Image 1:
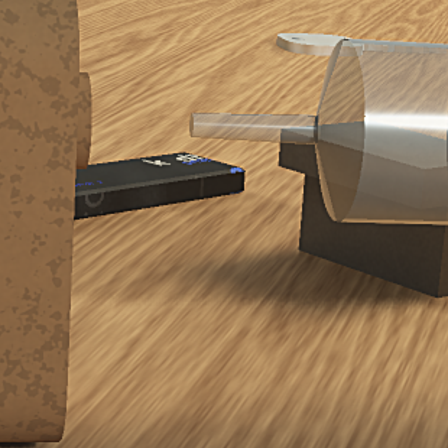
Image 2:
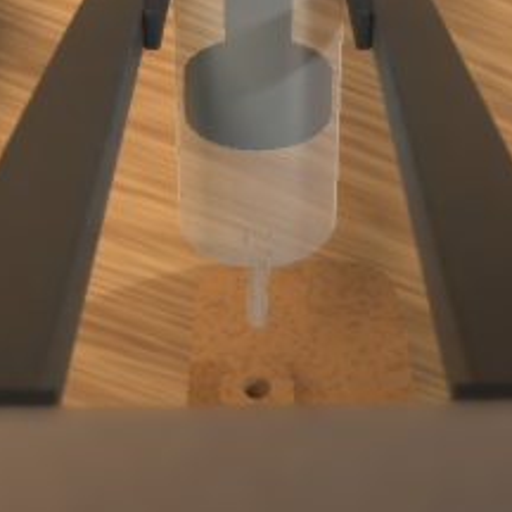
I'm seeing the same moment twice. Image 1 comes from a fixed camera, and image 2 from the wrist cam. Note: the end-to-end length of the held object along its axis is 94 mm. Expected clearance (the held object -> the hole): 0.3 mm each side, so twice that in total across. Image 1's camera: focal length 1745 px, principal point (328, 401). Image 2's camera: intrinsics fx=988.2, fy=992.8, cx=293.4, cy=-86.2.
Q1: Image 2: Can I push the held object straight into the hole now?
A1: Yes. It's lined up and straight, so guide it straight in.
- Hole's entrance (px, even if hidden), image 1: (86, 120)
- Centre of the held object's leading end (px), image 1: (191, 125)
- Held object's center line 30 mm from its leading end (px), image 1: (423, 134)
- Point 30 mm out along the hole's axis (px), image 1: (324, 130)
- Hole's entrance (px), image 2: (256, 387)
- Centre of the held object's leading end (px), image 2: (257, 320)
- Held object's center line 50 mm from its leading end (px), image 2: (258, 22)
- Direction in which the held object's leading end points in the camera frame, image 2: [-0.02, 0.94, 0.33]
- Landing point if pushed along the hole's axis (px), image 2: (256, 387)
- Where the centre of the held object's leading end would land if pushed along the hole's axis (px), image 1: (86, 120)

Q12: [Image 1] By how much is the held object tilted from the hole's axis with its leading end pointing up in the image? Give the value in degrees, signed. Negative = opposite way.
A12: 0
